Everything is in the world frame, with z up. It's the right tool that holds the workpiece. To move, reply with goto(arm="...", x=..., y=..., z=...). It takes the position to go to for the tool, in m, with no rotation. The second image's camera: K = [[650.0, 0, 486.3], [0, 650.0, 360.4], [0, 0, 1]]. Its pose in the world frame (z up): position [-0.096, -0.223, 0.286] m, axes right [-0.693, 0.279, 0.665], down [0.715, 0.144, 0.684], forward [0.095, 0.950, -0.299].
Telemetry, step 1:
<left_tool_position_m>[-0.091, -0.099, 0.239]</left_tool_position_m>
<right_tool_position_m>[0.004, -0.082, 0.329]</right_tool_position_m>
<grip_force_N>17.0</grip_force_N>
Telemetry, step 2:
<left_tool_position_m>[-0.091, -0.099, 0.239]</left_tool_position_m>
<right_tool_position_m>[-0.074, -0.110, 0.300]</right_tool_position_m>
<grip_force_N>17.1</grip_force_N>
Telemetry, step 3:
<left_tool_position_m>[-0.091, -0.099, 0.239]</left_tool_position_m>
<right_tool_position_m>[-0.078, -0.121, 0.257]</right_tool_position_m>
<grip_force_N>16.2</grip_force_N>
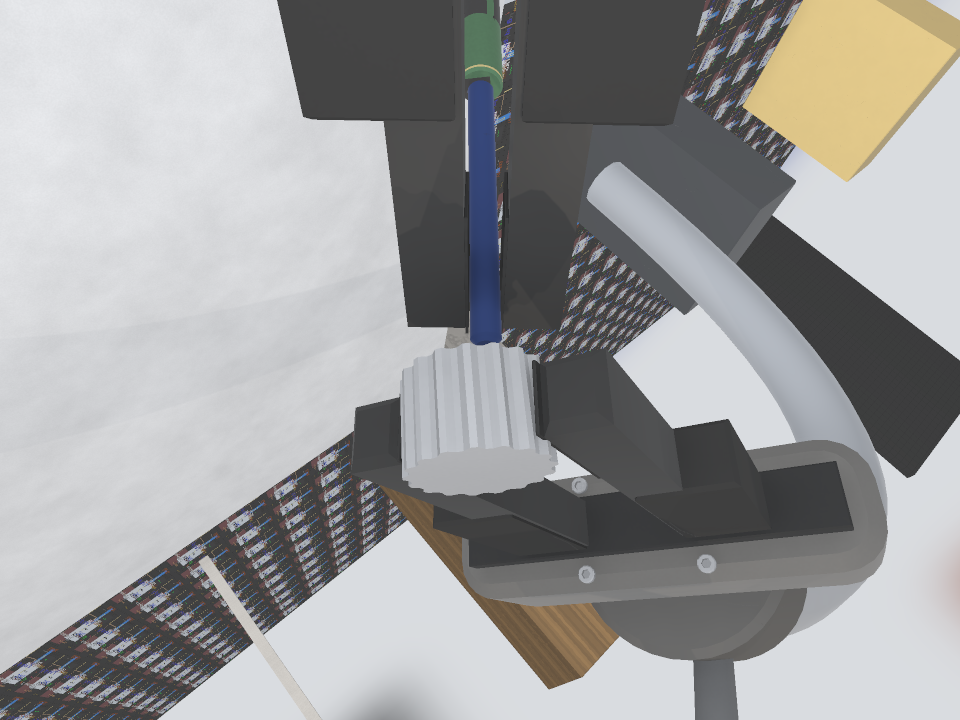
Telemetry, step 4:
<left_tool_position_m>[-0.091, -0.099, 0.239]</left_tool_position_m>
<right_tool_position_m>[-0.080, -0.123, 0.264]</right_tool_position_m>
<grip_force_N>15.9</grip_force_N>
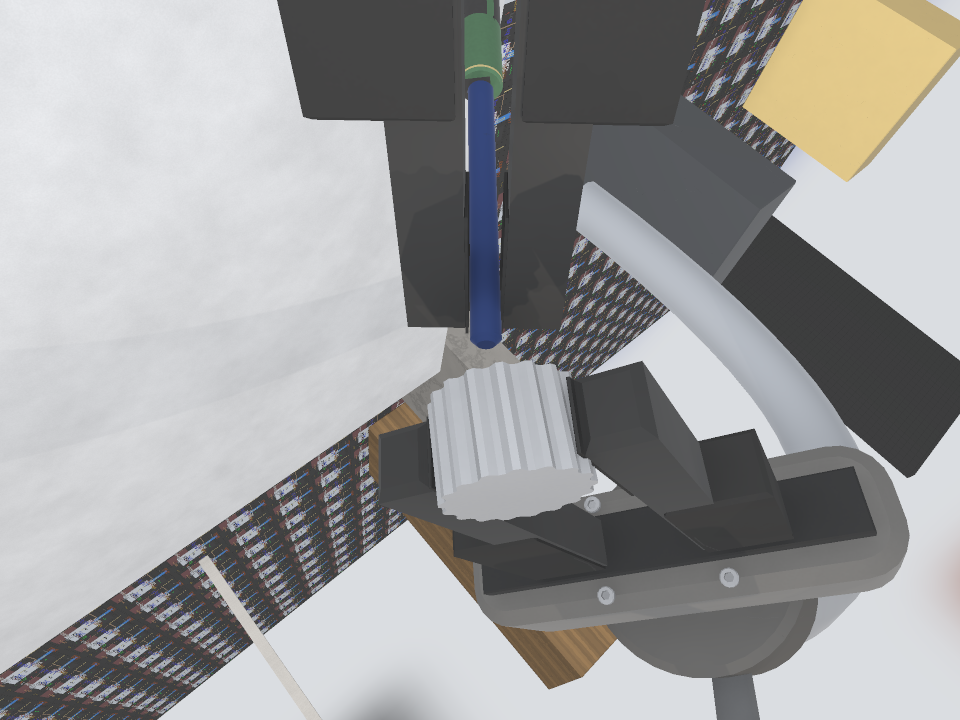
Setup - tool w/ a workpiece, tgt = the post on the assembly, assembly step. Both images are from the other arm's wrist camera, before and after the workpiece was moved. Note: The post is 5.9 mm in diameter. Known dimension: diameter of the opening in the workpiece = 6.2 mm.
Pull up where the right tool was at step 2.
[-0.074, -0.110, 0.300]
